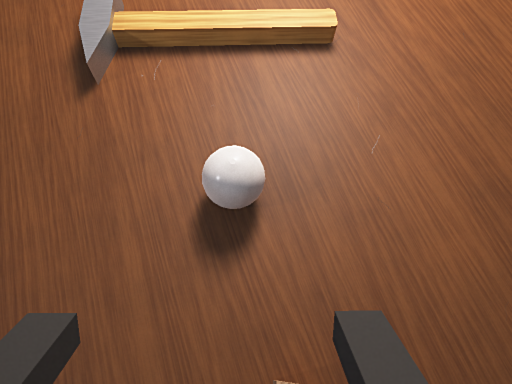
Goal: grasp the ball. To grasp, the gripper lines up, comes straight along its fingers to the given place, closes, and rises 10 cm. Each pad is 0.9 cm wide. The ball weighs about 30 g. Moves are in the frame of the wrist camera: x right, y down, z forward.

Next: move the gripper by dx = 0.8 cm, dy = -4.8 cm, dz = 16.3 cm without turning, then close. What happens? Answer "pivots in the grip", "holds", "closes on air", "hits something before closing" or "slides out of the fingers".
holds

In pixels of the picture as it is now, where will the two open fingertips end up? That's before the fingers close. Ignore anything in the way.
[199, 176] and [296, 177]

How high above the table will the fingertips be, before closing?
2.5 cm
